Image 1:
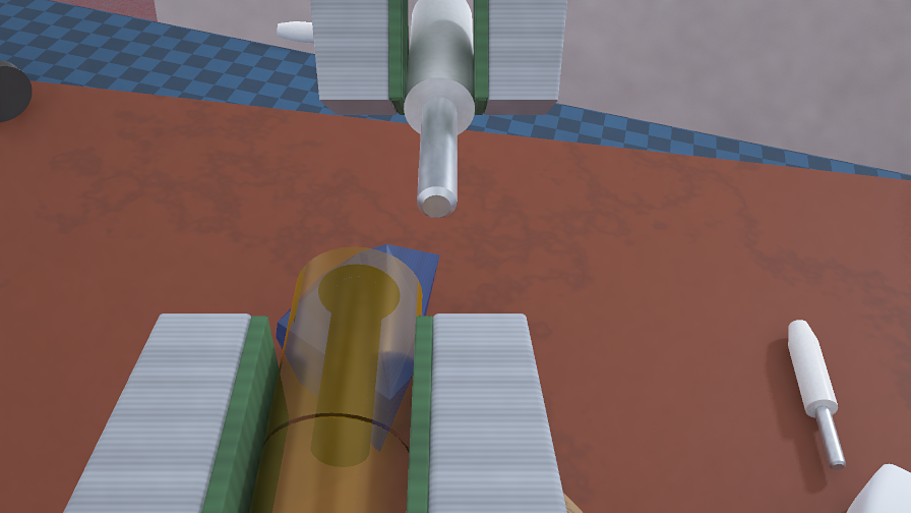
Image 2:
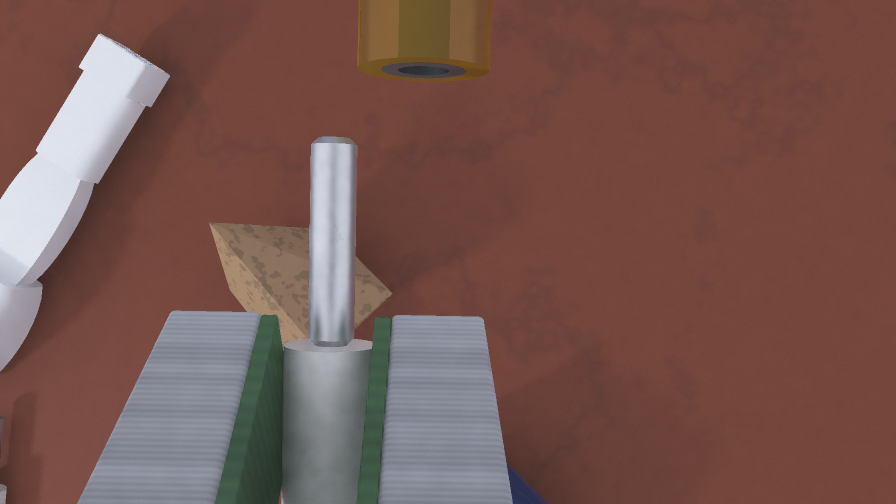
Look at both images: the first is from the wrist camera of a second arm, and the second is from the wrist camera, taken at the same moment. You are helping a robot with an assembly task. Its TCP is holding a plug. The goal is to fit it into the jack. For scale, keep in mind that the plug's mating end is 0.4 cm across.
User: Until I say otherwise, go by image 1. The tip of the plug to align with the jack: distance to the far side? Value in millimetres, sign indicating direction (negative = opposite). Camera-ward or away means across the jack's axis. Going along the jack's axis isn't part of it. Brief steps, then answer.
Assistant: Image 1: leading end at x=436, y=206, jack at x=359, y=294
Image 2: leading end at x=334, y=138, jack at x=423, y=70
Let g be the gap along the axis, d the offset away from image 1's camera, and s the offset to the right in image 1
s ≈ 6.9 mm
In image 1 it looks 9.5 mm out along the axis: 0.7 g - 0.71 d + 0.04 s = 9.5
In image 2 it looks 5.9 mm out along the axis: 0.98 g + 0.18 d + 0.02 s = 5.9
Solving: g = 7.0 mm, d = -6.1 mm
=> 6.1
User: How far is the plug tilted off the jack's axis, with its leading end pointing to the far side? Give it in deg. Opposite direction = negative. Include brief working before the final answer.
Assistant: Leading end at x=436, y=206
30 mm back along its center line: x=440, y=58
If it were straight, that would be at x=440, y=58
The difference has a component of 0.2 px to the far side
At about 7.19 px/mm, that's 0.2 / 7.19 = 0.0 mm
Its rear end leans asin(0.0 / 30) = 0° that way
=> 0
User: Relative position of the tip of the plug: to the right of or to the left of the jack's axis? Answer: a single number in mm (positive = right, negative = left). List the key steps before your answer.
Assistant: Leading end at x=436, y=206, jack at x=359, y=294
Gap along the axis ≈ 7.0 mm
Pushed straight in, it lands at x=435, y=253
Its miss has a component of 72.7 px right
Scale that way ≈ 10.56 px/mm
Offset = 72.7 / 10.56 = 6.9 mm
=> 6.9
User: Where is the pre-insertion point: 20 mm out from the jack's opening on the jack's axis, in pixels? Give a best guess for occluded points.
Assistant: x=374, y=172
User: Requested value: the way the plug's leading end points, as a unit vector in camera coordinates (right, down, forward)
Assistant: [0.00, 0.66, -0.75]
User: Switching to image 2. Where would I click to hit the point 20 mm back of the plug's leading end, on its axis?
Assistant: x=330, y=367
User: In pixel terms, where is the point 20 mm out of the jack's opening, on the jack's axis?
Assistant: x=419, y=285
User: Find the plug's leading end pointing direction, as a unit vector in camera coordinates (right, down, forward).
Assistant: [0.02, -1.00, -0.04]
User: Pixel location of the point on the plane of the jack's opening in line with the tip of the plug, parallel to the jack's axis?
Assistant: x=335, y=57
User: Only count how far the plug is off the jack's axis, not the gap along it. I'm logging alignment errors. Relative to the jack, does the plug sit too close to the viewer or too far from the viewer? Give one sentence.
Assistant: It sits too close to the viewer.
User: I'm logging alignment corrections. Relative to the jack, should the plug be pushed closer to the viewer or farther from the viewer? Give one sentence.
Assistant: It should be pushed farther from the viewer.
